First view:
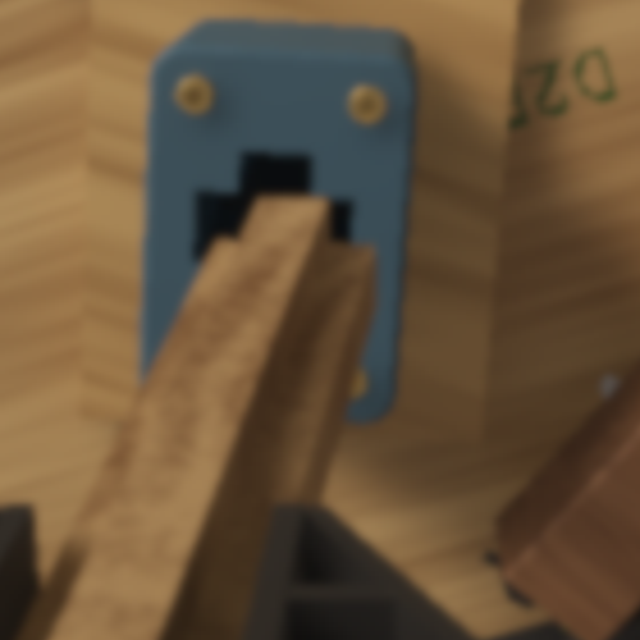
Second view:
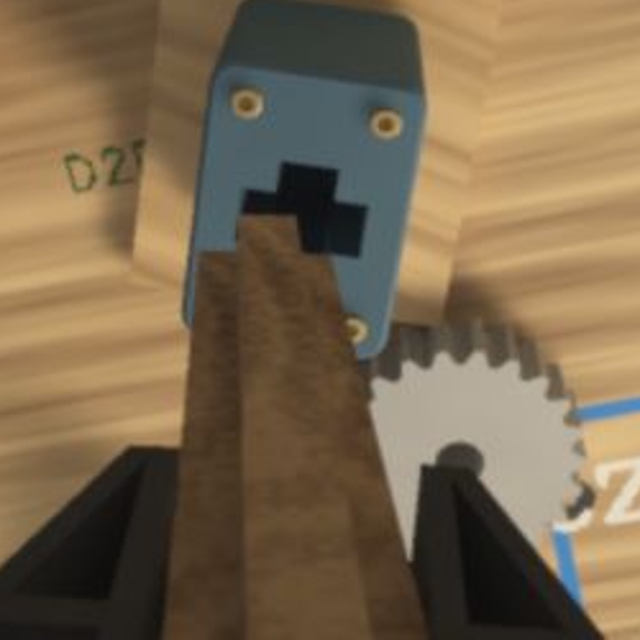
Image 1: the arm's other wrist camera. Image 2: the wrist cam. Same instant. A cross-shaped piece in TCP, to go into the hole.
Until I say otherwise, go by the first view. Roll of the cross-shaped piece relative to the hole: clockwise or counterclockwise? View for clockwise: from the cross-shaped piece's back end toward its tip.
Counterclockwise
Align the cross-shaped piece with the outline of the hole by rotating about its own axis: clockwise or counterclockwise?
Clockwise
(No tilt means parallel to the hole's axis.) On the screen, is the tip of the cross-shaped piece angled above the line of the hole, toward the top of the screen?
Yes
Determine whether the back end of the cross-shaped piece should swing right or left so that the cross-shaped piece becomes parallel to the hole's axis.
Right
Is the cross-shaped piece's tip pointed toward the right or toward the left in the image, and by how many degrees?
Toward the right, 5.9°
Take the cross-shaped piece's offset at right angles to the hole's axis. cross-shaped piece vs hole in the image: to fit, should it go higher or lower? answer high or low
high
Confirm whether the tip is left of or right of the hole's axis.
Right
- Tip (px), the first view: (296, 273)
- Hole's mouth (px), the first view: (272, 230)
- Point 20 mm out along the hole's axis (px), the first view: (258, 270)
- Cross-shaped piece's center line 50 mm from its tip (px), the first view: (199, 523)
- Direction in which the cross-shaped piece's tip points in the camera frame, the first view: [0.09, -0.50, 0.86]
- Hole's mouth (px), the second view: (301, 223)
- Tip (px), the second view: (263, 279)
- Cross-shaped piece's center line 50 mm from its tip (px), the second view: (277, 475)
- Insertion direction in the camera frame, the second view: [0.01, -0.29, 0.96]
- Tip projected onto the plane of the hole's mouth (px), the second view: (274, 216)
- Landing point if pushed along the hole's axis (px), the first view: (306, 237)
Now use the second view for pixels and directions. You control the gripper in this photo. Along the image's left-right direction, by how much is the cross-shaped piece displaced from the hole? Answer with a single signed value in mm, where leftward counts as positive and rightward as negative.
+3.8 mm
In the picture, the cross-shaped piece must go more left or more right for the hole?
More right
